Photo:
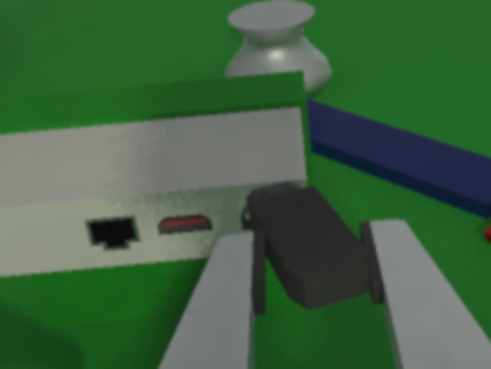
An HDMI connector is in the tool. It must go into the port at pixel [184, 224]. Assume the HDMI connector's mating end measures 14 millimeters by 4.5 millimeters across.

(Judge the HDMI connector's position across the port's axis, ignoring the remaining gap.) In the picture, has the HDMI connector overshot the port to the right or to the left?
It has overshot to the right.

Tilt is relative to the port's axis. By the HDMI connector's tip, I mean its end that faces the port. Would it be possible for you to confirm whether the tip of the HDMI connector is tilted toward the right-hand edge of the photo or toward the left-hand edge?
It is tilted toward the left-hand edge.

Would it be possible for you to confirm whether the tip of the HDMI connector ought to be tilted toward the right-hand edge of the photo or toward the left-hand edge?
It ought to be tilted toward the right-hand edge.

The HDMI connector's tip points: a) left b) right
a

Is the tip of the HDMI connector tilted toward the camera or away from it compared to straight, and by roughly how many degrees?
Away from the camera, 10°

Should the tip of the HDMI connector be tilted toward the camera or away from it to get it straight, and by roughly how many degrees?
Toward the camera, 10°

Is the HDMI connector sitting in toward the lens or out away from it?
in
